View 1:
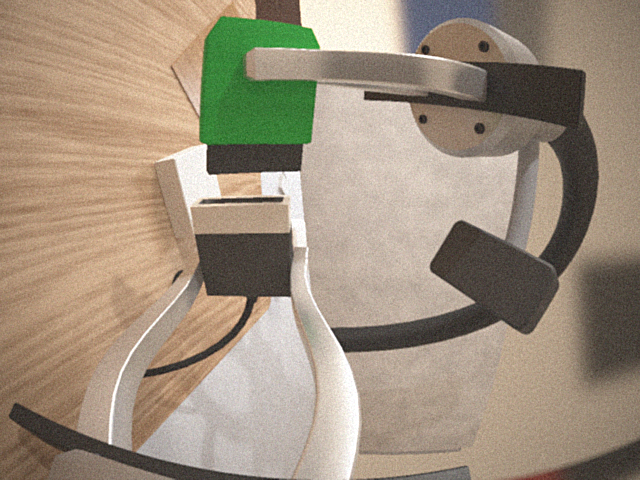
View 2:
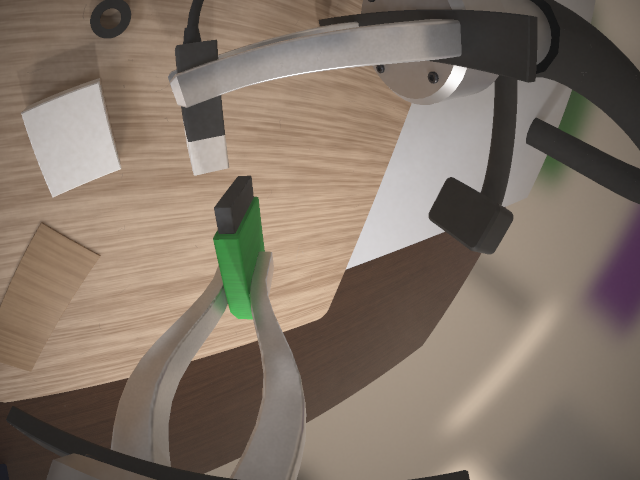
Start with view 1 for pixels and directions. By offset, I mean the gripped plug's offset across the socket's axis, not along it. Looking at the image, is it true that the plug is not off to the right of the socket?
No
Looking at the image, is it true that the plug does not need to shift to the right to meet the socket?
Yes
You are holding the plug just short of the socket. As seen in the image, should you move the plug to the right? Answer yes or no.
No
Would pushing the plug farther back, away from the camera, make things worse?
No
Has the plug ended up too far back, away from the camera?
No
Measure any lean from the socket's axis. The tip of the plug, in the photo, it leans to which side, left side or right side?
left
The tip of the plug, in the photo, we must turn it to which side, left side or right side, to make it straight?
right
